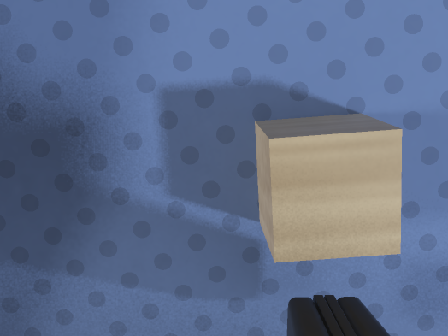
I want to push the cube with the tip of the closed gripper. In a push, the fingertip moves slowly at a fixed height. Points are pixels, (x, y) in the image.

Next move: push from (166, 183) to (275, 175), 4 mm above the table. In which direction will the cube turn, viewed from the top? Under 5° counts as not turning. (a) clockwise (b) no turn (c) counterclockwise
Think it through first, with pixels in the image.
In the image, it goes mostly right.
The center of mass is at (321, 181). Projected to the push's height, it's at (313, 173).
The push's line passes through the center of mass.
Pushing right, through the center of mass, slides it with almost no turn.
Answer: b
